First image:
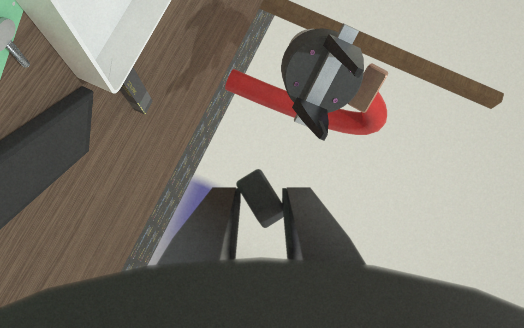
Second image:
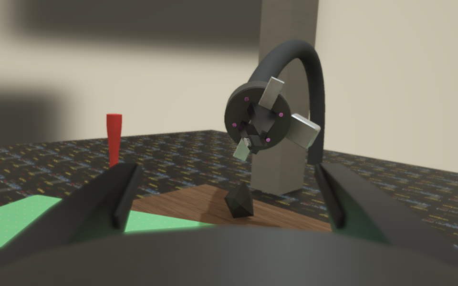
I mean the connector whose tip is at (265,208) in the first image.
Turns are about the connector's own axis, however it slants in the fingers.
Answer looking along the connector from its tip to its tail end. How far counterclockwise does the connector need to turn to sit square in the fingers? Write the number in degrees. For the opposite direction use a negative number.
31.5
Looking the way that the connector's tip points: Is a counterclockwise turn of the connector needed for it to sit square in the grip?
No
